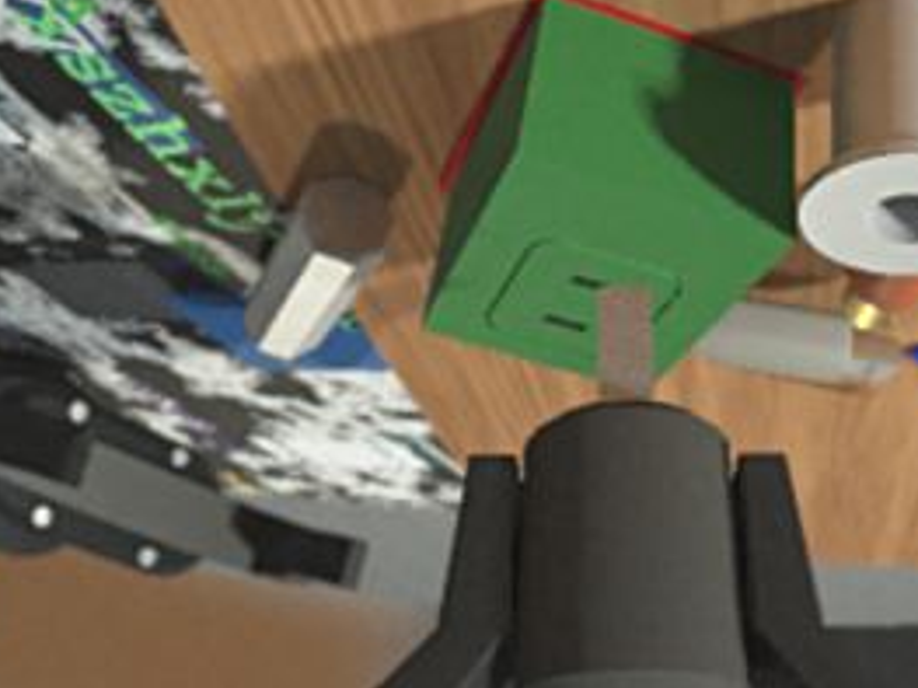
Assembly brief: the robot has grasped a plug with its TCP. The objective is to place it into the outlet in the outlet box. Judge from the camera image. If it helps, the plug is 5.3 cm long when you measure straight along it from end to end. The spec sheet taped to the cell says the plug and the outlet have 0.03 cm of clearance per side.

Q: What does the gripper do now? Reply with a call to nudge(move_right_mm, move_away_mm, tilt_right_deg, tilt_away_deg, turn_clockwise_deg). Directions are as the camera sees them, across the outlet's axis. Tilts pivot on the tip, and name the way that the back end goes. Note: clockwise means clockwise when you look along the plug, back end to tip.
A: nudge(-6.3, 24.2, -5, 7, 22)

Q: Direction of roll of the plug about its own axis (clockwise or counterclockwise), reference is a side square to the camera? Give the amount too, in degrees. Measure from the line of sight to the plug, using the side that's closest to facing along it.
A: clockwise, 2°
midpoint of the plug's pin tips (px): (623, 319)
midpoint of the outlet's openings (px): (579, 304)
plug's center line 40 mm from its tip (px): (629, 613)
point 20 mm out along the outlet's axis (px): (564, 422)
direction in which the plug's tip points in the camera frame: [0.00, -0.67, 0.75]
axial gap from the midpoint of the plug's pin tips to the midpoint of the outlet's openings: 16 mm
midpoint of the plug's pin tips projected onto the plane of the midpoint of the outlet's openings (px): (633, 216)
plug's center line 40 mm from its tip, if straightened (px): (590, 625)
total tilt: 9°
